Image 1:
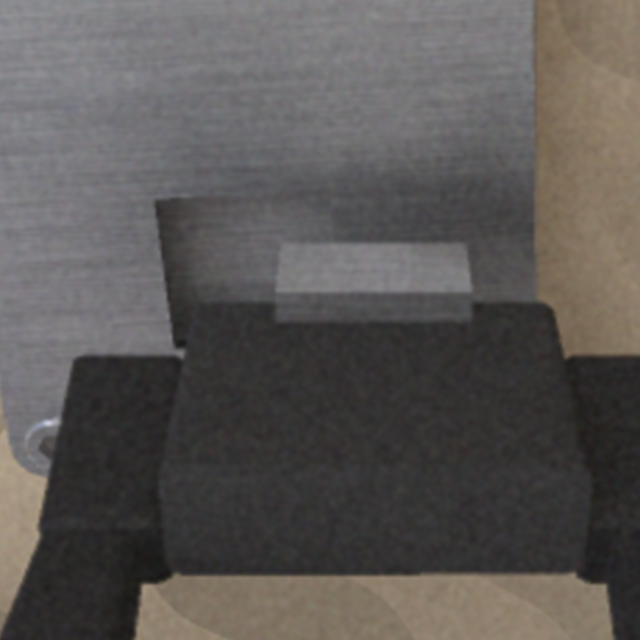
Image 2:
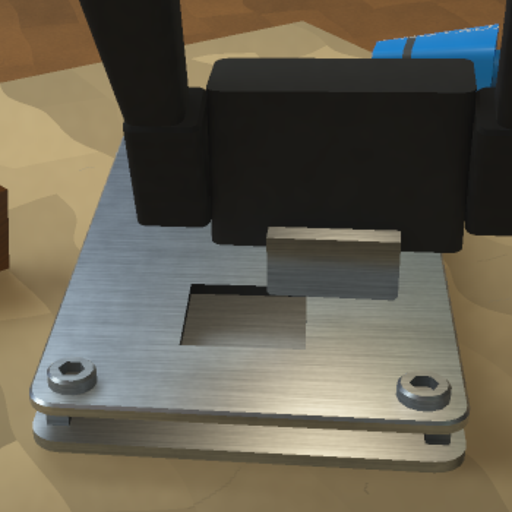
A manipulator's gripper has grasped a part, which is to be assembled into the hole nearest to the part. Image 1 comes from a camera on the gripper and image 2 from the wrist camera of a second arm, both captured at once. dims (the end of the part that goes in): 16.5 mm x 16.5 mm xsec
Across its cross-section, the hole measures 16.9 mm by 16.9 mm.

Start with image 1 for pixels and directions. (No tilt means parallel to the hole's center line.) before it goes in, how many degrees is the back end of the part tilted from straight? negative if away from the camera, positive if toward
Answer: -2.6°
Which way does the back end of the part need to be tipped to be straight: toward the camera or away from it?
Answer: The back end needs to be tipped toward the camera.
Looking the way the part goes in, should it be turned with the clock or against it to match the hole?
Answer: Against it
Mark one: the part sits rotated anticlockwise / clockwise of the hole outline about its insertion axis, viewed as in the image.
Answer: clockwise
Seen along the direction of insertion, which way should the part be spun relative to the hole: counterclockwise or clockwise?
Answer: It should be spun counterclockwise.
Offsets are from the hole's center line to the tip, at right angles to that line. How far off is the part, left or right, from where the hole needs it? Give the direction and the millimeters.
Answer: 12.0 mm right
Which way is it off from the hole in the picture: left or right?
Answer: Right
